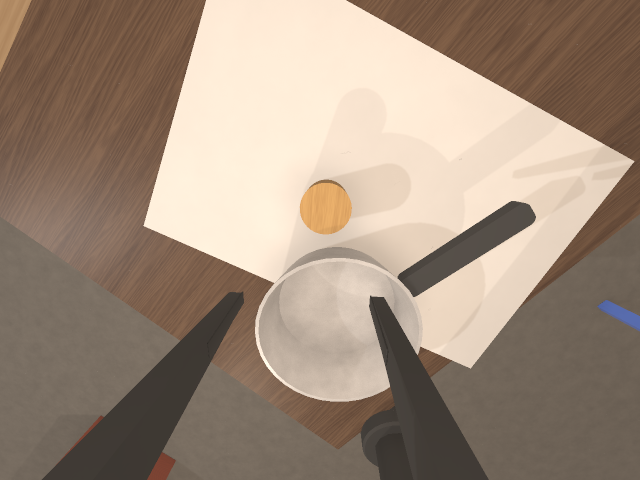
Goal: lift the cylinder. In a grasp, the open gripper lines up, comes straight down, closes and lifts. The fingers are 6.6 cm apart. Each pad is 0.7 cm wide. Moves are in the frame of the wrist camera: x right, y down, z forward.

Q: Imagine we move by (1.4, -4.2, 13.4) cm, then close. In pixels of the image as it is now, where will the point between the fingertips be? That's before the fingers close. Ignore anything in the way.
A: (326, 229)

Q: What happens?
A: A finger catches its edge, and pushes it aside.
